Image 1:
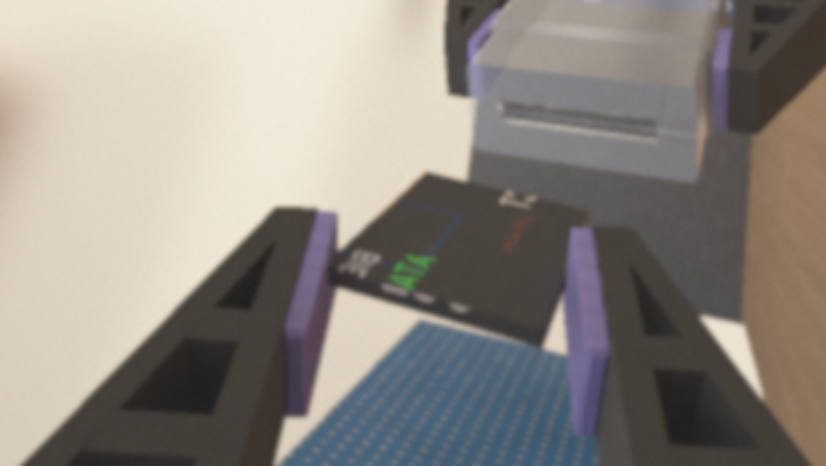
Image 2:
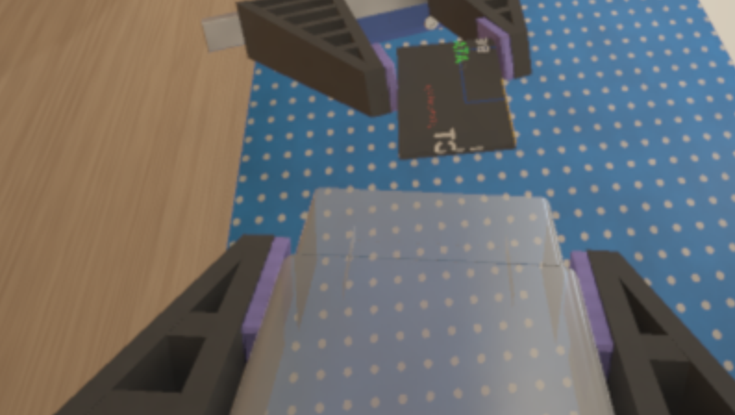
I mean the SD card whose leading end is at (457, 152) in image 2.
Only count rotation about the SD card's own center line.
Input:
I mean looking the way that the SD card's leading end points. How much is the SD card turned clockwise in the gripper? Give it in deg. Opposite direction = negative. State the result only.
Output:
+4
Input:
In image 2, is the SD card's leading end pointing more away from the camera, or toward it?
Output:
toward
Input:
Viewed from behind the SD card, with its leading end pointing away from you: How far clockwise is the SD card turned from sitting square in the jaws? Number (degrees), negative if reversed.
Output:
+4
